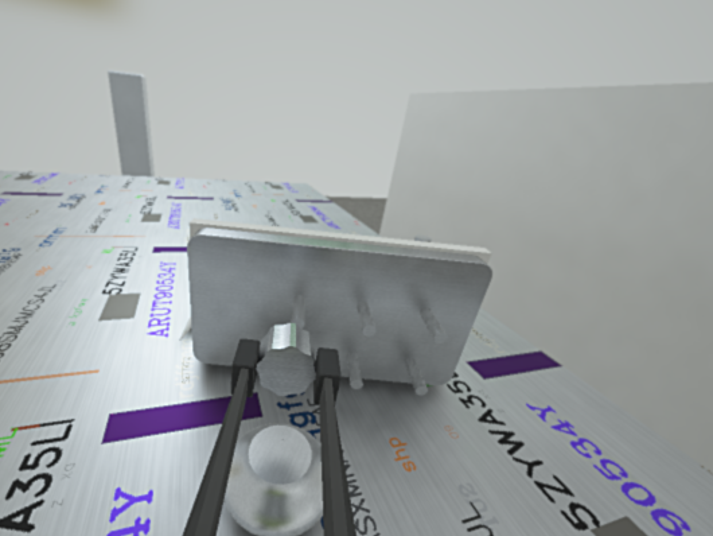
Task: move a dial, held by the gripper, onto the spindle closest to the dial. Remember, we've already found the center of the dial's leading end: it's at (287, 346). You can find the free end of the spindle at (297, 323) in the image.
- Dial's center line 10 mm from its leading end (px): (287, 358)
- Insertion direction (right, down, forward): [0.03, -0.44, 0.90]
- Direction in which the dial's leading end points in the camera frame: [-0.01, -0.34, 0.94]
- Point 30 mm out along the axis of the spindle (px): (296, 360)
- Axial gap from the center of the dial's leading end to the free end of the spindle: 30 mm
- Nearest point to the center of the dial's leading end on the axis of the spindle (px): (296, 360)
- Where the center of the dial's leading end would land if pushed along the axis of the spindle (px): (290, 310)
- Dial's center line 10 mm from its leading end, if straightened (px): (286, 360)
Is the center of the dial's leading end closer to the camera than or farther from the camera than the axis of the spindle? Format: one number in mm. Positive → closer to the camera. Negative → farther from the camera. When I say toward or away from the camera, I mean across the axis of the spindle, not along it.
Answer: 8
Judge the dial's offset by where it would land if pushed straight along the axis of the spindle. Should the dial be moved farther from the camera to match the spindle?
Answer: Yes
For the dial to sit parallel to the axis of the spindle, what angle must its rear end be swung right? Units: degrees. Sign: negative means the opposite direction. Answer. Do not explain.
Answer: -1.9
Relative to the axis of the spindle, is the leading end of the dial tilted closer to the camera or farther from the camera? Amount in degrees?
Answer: 6.1° farther
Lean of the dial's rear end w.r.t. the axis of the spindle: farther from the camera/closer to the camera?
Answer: Closer
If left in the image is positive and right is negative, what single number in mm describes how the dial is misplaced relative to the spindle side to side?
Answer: +5 mm
